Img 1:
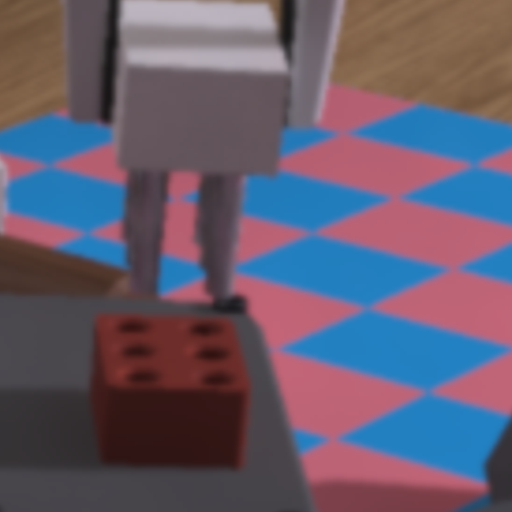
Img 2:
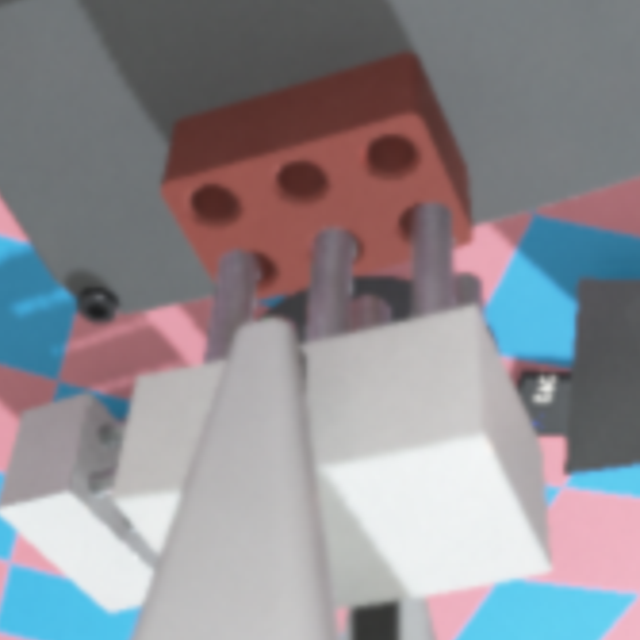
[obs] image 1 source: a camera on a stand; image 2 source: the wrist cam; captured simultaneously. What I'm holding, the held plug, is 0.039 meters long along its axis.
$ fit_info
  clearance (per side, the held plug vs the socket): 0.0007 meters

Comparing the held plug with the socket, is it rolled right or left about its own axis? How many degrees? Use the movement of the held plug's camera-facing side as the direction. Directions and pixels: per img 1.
1° left
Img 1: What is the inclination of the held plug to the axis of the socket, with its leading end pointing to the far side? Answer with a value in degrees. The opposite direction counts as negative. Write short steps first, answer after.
If it were straight, the held plug would be seen about 72° from end-on
It's seen about 70° from end-on
Its back end leans 72 - 70 = 2° to the near side, so its leading end points to the far side
Answer: 2
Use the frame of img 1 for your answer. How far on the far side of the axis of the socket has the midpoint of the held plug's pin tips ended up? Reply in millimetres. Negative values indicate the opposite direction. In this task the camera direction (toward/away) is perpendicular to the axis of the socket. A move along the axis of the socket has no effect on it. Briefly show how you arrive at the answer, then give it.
Img 1: leading end at (175, 265), socket at (171, 351)
Img 2: leading end at (351, 276), socket at (318, 216)
Let g be the gap along the axis, d the offset away from img 1's camera, and s the offset to the right in img 1
s ≈ -0.5 mm
In img 1 it looks 13.8 mm out along the axis: 0.94 g + 0.33 d = 13.8
In img 2 it looks 4.4 mm across the axis (right is positive): 0.95 d + 0.31 s = 4.4
Solving: g = 13.0 mm, d = 4.8 mm
Answer: 4.8
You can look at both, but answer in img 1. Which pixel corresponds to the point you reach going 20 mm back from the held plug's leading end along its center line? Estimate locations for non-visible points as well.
(188, 147)
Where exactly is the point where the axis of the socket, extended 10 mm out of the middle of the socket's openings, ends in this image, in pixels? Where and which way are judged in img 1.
(176, 292)
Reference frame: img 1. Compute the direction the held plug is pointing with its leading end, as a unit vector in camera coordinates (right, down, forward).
[-0.03, 0.88, 0.47]
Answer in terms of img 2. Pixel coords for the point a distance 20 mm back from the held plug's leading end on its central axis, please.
(344, 402)
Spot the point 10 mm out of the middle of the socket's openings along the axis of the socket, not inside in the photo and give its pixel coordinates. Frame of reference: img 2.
(314, 269)
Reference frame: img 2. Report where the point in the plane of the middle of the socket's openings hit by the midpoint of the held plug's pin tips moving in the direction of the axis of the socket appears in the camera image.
(353, 206)
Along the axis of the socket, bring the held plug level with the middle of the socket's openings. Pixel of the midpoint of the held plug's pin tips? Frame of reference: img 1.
(169, 341)
